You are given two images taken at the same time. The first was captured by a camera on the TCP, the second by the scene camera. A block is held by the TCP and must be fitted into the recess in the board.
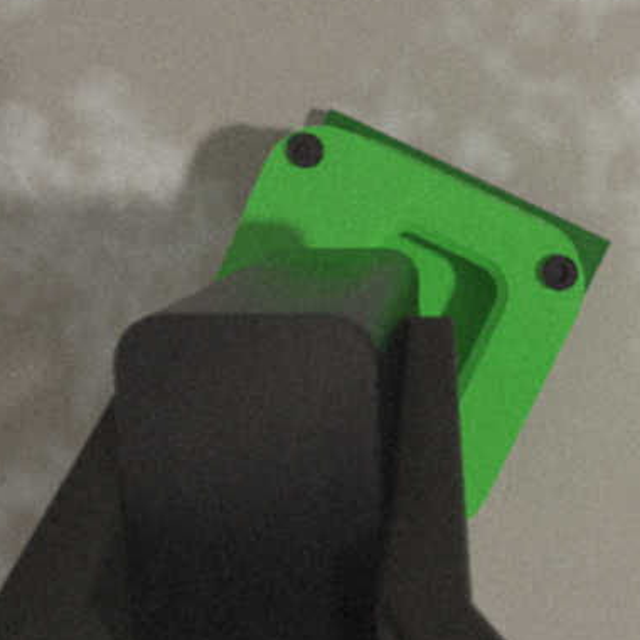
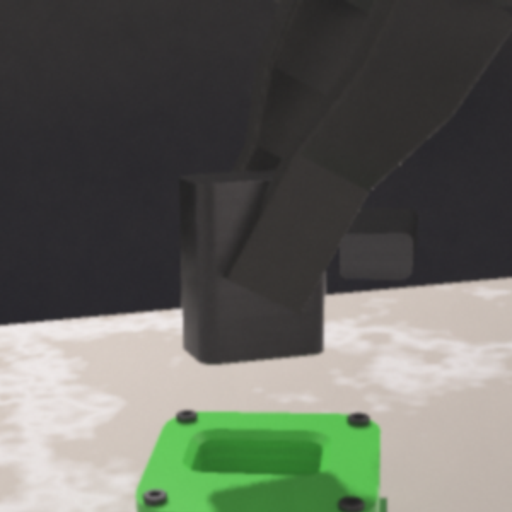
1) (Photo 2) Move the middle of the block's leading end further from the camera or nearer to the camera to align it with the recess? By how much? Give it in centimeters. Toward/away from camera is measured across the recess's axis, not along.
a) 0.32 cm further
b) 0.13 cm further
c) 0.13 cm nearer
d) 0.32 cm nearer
a

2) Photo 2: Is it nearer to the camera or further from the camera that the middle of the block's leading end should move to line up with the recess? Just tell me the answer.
Further

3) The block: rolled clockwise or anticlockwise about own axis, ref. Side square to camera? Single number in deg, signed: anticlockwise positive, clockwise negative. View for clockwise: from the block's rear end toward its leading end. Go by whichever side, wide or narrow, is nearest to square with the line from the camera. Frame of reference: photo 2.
19

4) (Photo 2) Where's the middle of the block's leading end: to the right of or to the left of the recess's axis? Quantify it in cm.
Left, 0.04 cm

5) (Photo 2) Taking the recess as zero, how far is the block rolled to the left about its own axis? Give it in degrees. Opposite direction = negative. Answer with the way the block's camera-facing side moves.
-25

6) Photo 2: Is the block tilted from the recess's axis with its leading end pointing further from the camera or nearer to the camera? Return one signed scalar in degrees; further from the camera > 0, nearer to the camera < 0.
-7

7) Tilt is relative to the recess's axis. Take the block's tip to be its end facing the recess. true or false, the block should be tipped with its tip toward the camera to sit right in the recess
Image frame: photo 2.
false

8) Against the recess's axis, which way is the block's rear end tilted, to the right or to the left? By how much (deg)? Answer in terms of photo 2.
Right, 1 degree

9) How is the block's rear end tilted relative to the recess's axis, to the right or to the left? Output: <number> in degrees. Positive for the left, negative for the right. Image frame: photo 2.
-1
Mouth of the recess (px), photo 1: [406, 336]
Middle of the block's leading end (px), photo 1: [342, 363]
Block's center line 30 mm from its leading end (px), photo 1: [283, 454]
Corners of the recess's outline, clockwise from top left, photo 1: [388, 222], [505, 279], [424, 447], [311, 390]
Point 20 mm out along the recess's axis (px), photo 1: [378, 362]
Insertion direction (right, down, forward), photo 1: [0.10, -0.09, 0.99]
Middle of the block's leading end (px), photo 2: [252, 350]
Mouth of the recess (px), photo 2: [257, 451]
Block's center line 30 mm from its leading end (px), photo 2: [251, 219]
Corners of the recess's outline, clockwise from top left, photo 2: [200, 431], [324, 434], [318, 472], [187, 468]
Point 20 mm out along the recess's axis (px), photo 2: [254, 374]
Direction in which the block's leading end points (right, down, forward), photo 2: [0.06, 0.95, 0.31]
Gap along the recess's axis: 2.74 cm
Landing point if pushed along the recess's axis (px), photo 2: [255, 456]
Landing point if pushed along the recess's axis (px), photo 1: [388, 327]
